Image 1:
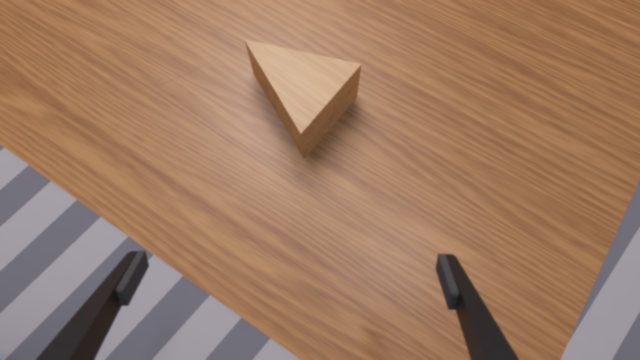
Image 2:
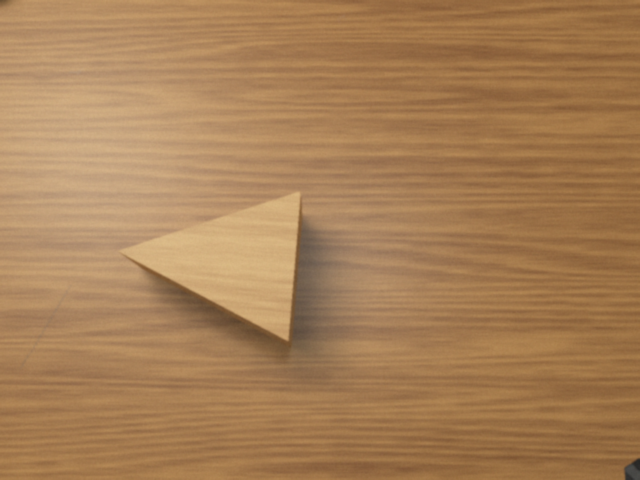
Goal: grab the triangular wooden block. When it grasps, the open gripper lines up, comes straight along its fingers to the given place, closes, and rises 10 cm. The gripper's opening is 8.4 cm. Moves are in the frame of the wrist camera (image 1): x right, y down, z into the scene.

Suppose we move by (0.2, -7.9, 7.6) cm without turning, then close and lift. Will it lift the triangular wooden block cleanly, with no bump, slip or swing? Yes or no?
No

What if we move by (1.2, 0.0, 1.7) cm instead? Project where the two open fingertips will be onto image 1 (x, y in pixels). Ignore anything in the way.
(205, 248) and (460, 251)

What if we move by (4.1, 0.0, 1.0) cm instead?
(292, 251) and (559, 254)

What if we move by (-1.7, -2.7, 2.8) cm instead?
(130, 166) and (367, 168)
